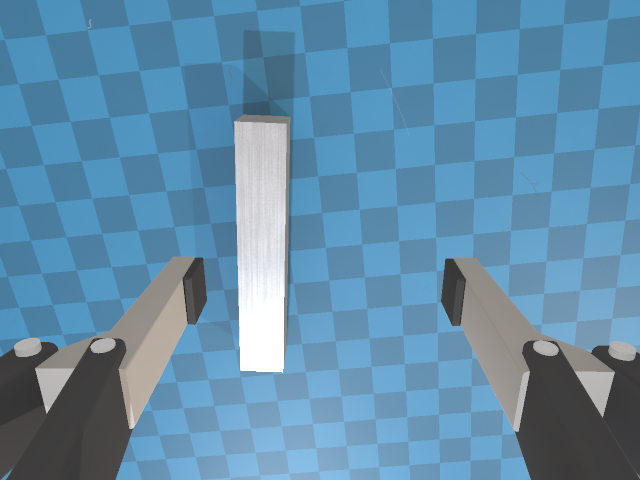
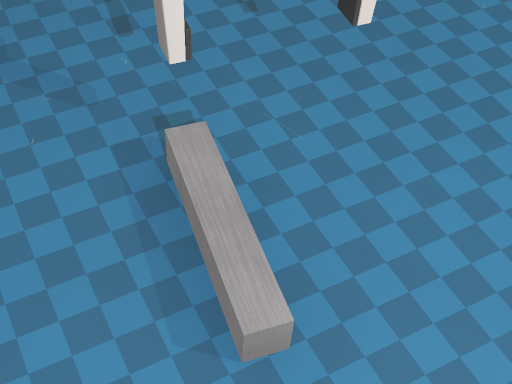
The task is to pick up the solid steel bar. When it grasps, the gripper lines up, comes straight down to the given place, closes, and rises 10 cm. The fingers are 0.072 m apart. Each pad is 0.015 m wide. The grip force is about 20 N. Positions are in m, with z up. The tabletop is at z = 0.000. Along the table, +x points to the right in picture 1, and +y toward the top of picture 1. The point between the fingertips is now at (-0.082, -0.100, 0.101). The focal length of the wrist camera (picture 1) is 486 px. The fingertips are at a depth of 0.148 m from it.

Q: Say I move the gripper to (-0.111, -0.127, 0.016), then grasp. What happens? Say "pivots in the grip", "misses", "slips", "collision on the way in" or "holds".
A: holds

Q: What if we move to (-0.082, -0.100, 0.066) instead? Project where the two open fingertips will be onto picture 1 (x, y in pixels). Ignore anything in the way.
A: (226, 238) and (421, 239)

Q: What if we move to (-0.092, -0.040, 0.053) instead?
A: (192, 64) and (397, 64)

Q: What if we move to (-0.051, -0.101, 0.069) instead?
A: (308, 242) and (506, 243)
